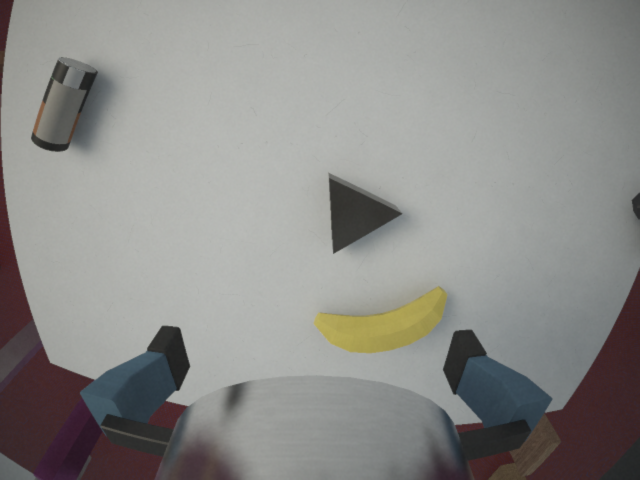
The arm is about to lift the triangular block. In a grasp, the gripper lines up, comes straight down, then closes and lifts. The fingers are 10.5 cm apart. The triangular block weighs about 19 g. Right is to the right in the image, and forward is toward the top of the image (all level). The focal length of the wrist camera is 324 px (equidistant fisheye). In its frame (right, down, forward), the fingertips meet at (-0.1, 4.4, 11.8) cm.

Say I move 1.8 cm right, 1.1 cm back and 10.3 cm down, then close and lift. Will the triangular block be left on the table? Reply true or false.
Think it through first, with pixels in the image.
Open fingertips: (266, 265) and (418, 266)
Their height above the table: 0.6 cm
Way in: clear.
Between the pads: nothing. They close 0.5 cm to the side of it.
Answer: true

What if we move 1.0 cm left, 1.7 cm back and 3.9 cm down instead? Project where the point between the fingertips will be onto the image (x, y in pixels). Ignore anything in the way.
(298, 329)

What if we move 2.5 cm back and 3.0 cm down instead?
(317, 354)
